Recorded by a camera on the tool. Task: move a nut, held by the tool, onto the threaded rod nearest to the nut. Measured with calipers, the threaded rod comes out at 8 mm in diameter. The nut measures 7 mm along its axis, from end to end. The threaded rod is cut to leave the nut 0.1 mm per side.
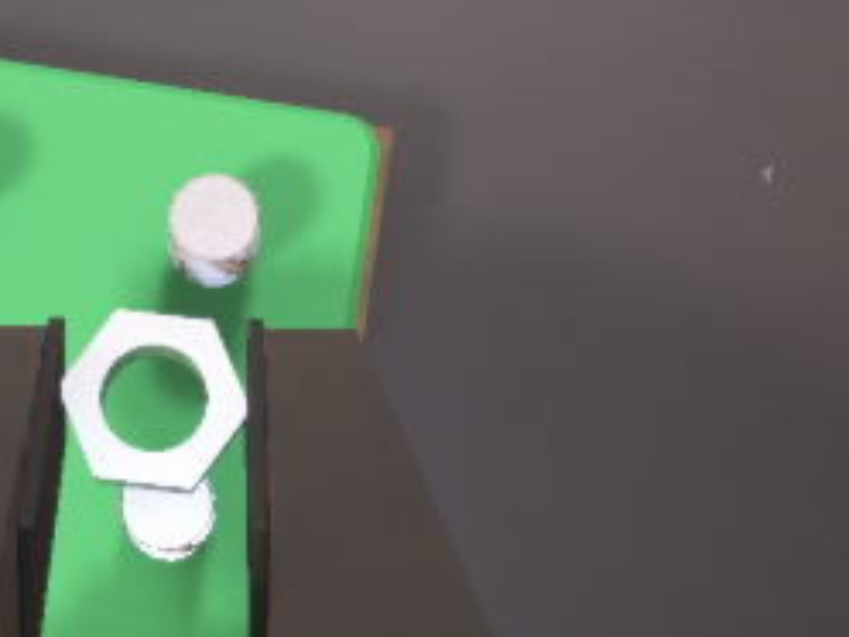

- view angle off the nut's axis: 7 degrees
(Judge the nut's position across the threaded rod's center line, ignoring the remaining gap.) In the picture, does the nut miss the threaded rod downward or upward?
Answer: It misses upward in the picture.
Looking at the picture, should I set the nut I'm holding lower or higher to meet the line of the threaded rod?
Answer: lower
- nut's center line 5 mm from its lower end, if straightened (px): (154, 400)
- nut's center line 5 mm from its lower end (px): (154, 400)
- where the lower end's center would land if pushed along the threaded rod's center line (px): (158, 419)
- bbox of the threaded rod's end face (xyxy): [119, 456, 213, 550]
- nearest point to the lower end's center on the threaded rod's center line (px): (164, 496)
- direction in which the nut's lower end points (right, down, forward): [-0.02, 0.24, 0.97]
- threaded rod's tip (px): (166, 503)
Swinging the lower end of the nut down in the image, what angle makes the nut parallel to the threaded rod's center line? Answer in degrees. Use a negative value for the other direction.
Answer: 0
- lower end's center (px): (155, 408)
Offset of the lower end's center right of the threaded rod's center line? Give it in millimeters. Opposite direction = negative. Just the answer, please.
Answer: -0.8
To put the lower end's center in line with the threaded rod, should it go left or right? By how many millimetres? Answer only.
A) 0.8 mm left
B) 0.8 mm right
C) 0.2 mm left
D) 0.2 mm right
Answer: B
